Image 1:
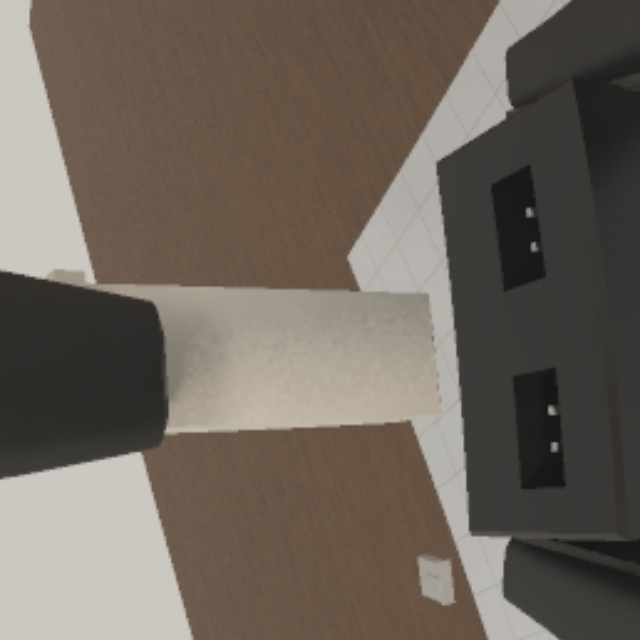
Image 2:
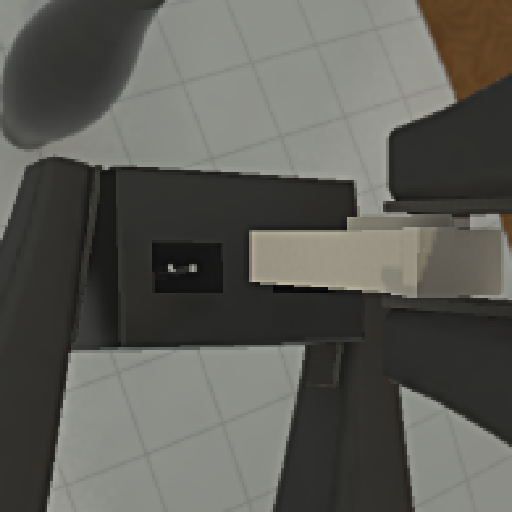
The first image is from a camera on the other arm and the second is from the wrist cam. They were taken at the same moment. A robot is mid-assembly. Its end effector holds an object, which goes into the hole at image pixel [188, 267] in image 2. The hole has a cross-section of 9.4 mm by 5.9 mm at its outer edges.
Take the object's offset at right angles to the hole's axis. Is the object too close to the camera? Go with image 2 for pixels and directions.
No.
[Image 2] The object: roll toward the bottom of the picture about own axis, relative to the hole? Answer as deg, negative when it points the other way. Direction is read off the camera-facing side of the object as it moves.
+1
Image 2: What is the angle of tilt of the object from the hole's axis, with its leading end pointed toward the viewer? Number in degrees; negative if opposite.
-2
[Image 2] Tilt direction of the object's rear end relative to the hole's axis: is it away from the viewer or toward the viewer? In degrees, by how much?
toward, 2°
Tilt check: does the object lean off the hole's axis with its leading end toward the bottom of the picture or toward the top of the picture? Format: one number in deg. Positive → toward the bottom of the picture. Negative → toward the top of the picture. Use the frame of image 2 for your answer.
-7
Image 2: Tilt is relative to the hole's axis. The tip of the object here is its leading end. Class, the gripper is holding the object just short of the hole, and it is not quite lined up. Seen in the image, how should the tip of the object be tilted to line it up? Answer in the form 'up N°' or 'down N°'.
down 7°
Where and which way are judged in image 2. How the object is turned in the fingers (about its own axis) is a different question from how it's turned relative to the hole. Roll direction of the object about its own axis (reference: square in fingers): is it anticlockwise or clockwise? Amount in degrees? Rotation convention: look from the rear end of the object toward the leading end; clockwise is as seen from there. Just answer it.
anticlockwise, 1°
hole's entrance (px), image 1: [538, 429]
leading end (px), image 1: [415, 359]
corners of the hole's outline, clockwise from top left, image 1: [512, 376], [555, 366], [565, 487], [521, 489]
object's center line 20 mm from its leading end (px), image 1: [171, 362]
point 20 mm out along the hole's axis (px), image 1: [314, 445]
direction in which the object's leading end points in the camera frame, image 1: [0.93, 0.02, 0.37]
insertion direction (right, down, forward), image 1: [0.97, 0.00, 0.25]
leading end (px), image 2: [283, 256]
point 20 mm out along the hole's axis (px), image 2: [283, 246]
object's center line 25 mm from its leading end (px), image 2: [434, 261]
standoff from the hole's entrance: 11.1 mm
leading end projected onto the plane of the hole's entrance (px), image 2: [231, 267]
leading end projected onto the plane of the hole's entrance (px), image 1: [531, 356]
